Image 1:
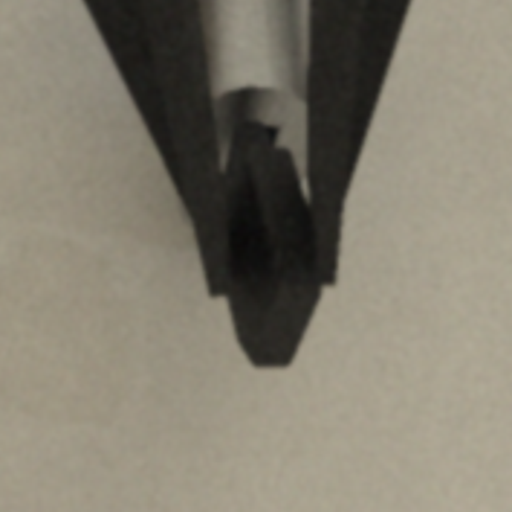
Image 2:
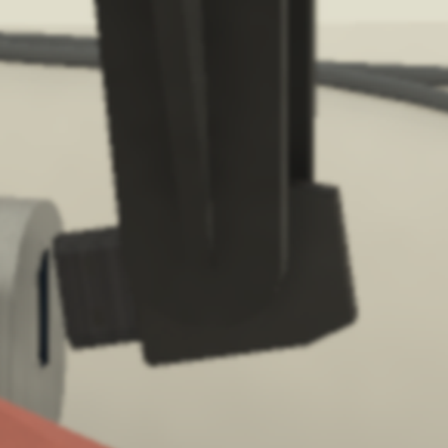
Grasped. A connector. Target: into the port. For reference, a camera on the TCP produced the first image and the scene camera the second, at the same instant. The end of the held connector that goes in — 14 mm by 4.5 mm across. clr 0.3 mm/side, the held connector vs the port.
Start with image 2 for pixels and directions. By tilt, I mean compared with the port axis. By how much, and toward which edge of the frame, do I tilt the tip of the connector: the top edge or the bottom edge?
11° toward the top edge
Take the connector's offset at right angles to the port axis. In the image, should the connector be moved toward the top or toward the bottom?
Bottom
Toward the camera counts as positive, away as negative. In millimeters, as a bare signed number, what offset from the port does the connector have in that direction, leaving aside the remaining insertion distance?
4.0
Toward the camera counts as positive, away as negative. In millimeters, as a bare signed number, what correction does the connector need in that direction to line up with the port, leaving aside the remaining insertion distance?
-4.0
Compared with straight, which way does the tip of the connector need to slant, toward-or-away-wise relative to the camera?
Away from the camera
